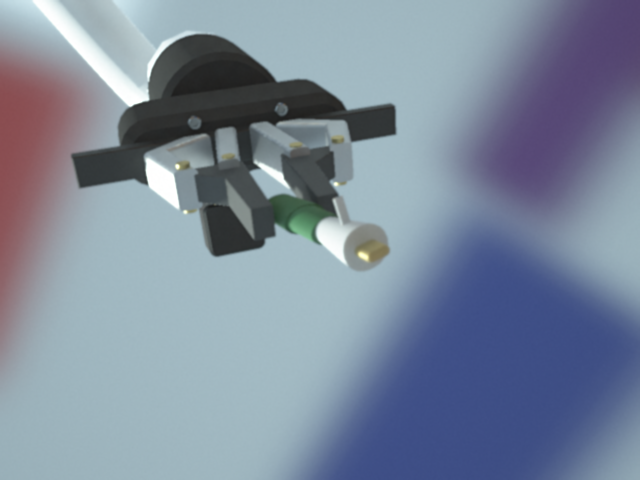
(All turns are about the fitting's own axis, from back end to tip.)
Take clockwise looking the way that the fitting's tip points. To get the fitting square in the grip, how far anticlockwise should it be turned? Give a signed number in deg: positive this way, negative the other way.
11.1

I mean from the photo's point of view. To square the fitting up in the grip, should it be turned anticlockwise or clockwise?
Clockwise
